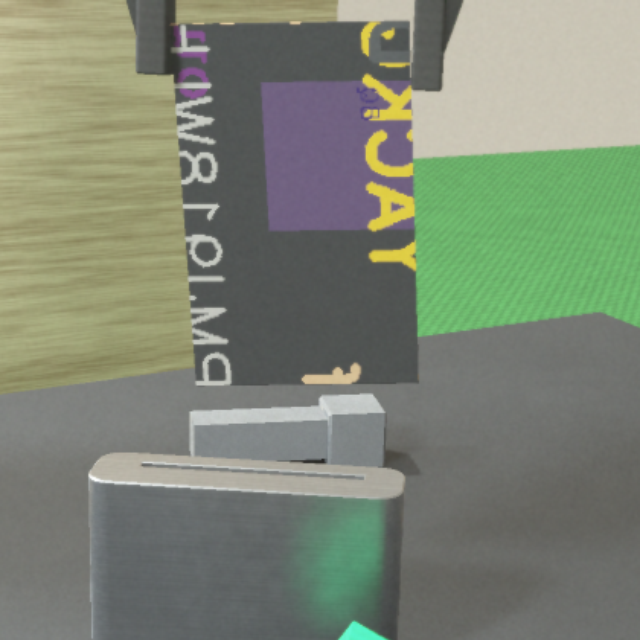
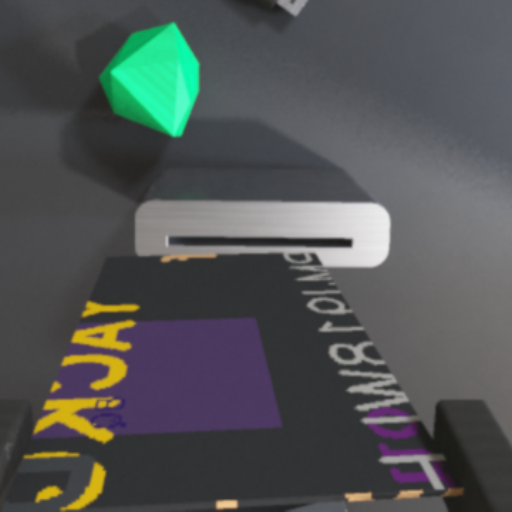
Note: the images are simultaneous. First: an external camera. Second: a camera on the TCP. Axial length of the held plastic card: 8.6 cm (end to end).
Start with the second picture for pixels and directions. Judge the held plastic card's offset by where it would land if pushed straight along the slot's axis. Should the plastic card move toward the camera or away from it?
away
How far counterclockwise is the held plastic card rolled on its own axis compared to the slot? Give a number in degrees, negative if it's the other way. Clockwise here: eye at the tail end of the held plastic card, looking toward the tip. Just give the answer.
1
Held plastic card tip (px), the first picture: [307, 384]
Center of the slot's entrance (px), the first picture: [253, 470]
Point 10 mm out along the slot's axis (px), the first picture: [253, 433]
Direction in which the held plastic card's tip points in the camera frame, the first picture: [0.01, 0.95, 0.31]
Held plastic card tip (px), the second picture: [212, 255]
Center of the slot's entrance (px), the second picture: [259, 242]
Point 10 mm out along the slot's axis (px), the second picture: [261, 253]
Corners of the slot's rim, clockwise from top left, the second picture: [167, 236], [352, 238], [351, 247], [167, 245]
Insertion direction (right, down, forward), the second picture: [0.00, -0.12, 0.99]
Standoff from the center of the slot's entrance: 25 mm
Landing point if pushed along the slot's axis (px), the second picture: [215, 227]
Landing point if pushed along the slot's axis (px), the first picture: [305, 480]
